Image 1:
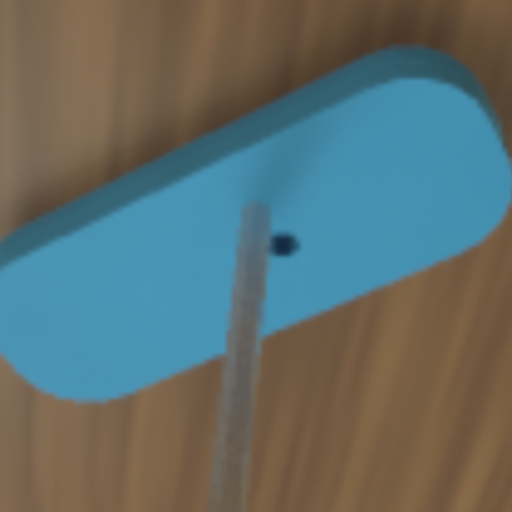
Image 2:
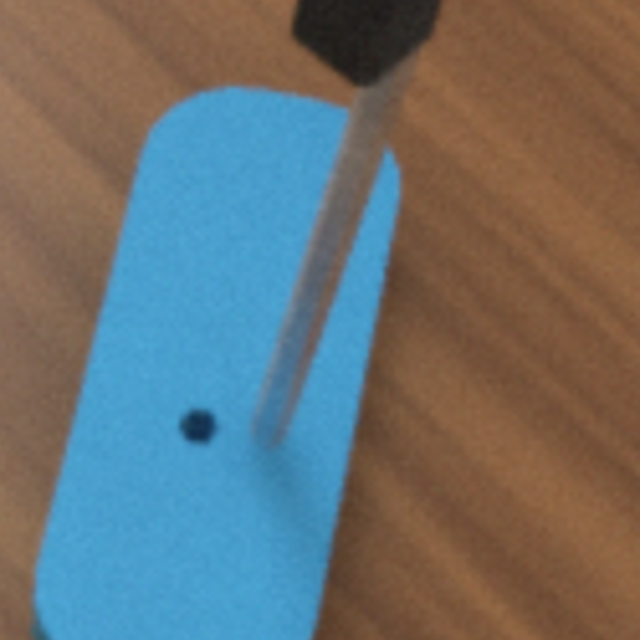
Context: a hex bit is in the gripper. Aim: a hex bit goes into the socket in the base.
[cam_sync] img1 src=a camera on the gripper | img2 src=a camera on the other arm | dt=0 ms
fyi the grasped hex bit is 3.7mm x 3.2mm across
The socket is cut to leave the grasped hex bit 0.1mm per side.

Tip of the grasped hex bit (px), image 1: [257, 212]
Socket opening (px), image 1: [282, 246]
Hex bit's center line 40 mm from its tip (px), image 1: [231, 457]
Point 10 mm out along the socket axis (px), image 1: [284, 299]
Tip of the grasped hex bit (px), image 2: [266, 435]
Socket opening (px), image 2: [199, 426]
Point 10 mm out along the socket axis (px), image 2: [211, 365]
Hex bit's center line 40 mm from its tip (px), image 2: [365, 138]
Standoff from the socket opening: 0.8 mm
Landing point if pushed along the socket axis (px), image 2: [265, 439]
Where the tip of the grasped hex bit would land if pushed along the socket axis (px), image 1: [257, 208]
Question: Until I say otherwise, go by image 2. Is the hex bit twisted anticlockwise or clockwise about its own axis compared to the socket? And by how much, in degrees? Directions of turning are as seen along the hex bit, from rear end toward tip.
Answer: Unclear from this view: somewhere between 29 deg clockwise and 7 deg anticlockwise. I'd look again from closer, or from another side.
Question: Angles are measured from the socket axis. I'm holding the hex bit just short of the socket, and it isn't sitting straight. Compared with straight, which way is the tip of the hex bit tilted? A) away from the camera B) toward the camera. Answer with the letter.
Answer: B
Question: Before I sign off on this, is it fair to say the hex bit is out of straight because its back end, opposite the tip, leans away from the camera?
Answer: Yes
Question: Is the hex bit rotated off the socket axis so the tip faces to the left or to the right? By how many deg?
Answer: Left, 3 deg
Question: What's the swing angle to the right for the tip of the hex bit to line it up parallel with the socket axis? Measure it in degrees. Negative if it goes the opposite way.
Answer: 3
